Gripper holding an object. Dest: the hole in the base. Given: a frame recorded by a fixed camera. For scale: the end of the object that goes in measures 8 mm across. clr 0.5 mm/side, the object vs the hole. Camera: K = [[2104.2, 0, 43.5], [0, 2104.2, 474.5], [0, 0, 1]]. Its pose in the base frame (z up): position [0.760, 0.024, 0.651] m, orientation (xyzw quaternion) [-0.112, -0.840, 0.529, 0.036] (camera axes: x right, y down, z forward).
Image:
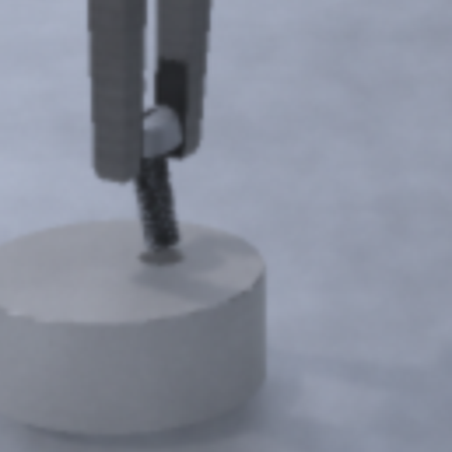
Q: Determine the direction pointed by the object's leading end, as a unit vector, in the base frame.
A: [-0.14, -0.03, -0.99]

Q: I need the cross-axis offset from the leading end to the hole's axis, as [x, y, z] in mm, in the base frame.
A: [1.6, 5.8, 0.0]

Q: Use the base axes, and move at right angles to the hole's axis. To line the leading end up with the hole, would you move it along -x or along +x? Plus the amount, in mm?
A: +x, 1.6 mm

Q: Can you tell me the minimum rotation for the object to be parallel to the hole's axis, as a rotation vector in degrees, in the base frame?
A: [2, -8, 0]

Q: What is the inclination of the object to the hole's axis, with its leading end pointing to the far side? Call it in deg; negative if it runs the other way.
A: 4

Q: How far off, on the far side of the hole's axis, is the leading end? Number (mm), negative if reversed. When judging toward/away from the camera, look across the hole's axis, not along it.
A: 6.0

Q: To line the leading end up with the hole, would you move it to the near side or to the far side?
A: near side

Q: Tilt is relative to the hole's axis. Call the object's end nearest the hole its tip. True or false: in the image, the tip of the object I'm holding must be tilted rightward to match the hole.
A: False
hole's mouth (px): (162, 256)
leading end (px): (162, 242)
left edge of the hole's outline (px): (141, 257)
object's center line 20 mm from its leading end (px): (147, 154)
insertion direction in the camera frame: [0.06, 0.90, 0.44]
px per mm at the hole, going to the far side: 1.7
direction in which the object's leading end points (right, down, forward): [0.19, 0.86, 0.48]
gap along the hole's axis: 1.1 mm
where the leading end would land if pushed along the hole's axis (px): (162, 247)
